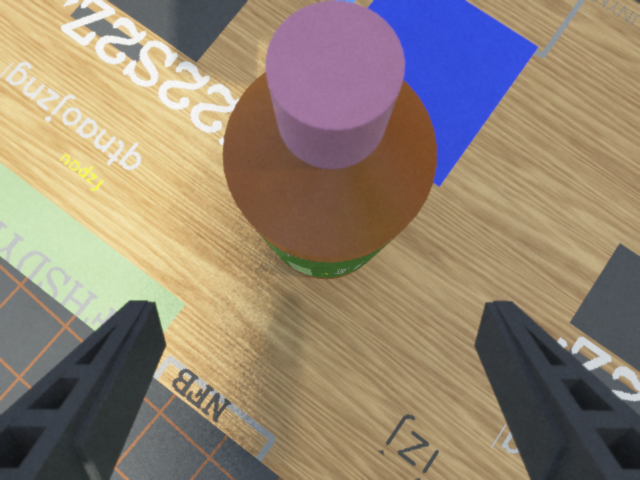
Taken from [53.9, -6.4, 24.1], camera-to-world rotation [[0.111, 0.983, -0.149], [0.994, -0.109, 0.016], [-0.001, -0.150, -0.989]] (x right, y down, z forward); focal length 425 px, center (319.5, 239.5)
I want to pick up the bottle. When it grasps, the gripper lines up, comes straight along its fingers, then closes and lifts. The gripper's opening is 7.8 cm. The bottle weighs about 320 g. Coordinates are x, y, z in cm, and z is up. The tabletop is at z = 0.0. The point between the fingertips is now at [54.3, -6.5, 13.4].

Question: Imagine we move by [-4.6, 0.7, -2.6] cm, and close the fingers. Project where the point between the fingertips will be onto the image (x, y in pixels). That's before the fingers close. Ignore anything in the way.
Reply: [326, 172]

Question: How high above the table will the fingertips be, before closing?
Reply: 10.8 cm

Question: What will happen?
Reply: It's held firmly, and lifts cleanly.
